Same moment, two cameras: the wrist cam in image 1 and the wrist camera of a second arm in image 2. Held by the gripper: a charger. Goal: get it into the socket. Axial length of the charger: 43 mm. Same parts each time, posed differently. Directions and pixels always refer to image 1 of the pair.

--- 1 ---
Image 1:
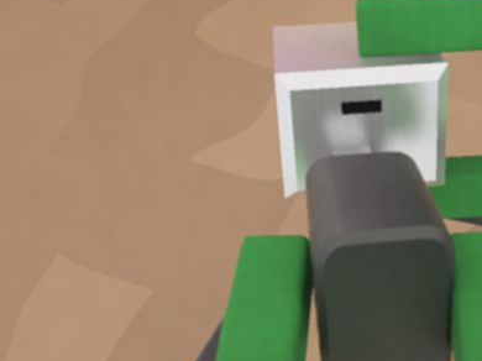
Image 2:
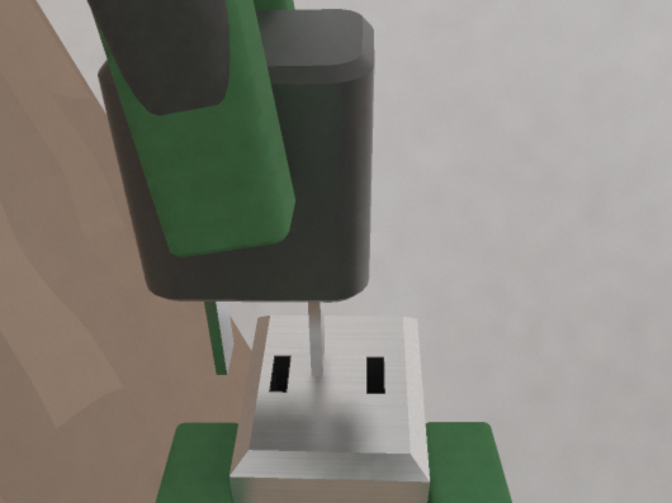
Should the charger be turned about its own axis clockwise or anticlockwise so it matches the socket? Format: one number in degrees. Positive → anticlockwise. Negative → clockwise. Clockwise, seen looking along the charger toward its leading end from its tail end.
0
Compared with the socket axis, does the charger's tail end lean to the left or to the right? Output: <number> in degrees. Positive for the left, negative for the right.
0
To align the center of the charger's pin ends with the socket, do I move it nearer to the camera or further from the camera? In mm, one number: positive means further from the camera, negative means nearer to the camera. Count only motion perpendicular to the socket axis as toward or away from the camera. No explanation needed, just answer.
-7.1
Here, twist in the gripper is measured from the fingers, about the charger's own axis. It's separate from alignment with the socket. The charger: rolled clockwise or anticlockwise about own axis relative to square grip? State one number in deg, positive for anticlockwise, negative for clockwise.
0
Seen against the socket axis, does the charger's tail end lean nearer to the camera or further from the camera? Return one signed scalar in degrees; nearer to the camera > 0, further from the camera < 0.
0
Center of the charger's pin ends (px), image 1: (352, 181)

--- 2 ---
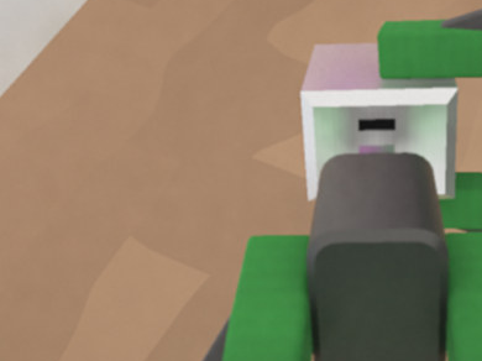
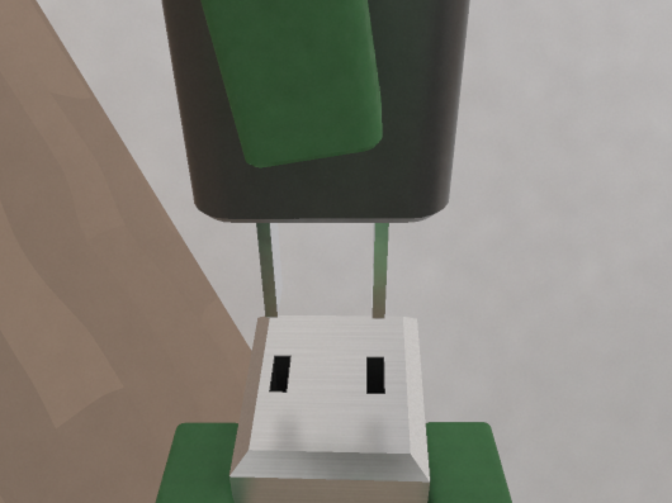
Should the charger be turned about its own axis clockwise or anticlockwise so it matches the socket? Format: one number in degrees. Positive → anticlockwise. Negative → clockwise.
0
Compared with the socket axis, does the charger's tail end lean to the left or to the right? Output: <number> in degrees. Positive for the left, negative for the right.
0
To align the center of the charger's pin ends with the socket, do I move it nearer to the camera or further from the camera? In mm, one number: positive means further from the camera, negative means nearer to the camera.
0.0
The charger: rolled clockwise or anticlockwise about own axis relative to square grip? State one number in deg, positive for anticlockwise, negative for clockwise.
0
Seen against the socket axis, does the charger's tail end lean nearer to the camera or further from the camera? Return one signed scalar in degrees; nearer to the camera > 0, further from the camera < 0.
0
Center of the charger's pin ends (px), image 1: (377, 180)

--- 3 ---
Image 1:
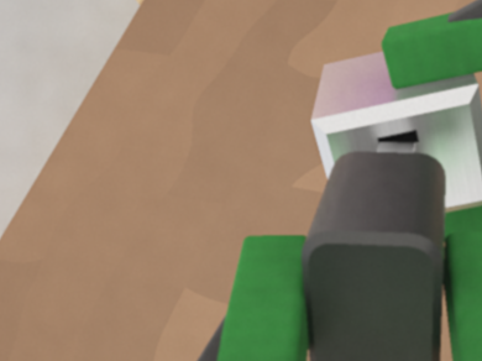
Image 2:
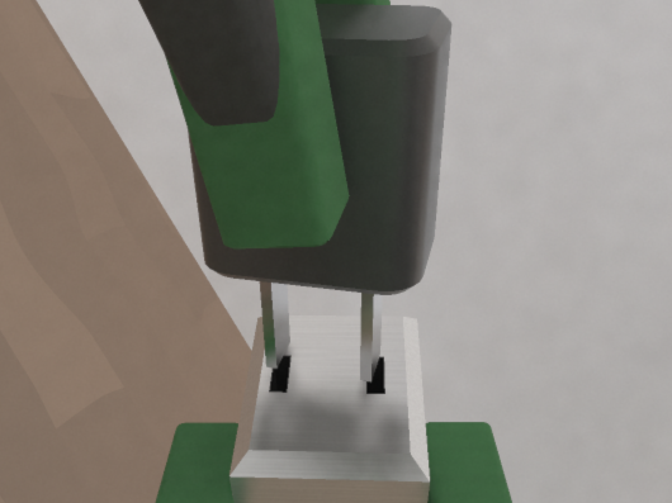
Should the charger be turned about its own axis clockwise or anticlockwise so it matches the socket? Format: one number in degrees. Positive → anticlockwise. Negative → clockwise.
12
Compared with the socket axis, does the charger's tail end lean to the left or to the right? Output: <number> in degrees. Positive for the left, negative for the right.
6
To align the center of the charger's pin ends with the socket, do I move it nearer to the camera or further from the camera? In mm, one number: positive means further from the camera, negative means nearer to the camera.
-0.8
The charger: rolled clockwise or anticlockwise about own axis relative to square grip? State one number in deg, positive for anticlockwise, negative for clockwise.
0
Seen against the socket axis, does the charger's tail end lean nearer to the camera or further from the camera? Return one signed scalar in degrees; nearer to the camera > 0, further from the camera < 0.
-1
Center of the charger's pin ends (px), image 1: (397, 177)

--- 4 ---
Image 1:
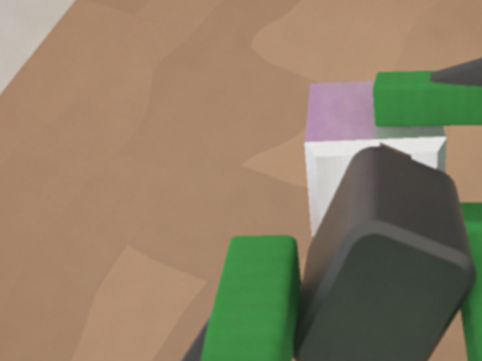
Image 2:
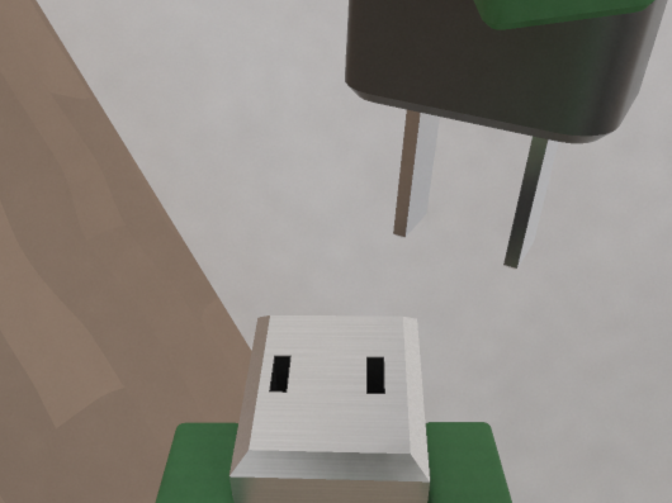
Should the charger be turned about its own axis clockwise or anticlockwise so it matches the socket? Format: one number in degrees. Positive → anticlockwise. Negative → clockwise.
25
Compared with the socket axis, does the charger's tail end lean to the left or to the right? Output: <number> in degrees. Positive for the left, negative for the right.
2
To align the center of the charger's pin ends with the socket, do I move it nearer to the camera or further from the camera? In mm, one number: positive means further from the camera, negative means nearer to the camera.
15.4
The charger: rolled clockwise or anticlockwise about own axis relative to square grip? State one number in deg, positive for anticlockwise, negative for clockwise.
-25
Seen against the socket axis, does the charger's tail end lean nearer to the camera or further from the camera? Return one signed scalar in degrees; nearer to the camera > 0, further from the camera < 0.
3
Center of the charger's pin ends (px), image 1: (379, 179)

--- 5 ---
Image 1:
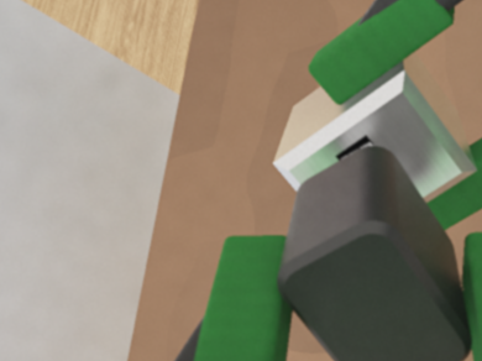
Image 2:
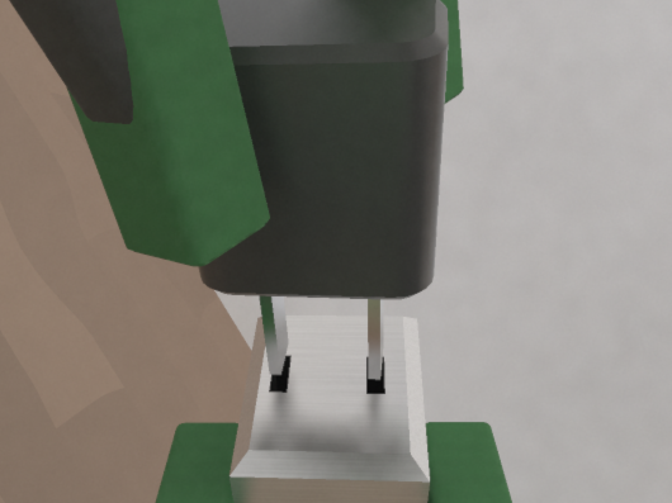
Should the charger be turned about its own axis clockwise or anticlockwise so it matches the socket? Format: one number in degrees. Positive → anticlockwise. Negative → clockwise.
4
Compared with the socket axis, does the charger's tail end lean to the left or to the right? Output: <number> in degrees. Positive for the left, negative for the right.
0
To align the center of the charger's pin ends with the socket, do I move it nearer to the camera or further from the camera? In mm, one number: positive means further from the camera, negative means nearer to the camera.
0.2
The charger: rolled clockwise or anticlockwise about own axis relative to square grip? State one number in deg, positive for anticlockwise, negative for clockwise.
31
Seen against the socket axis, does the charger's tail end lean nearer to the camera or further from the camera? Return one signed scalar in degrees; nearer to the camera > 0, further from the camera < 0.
-2
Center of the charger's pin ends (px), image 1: (376, 180)
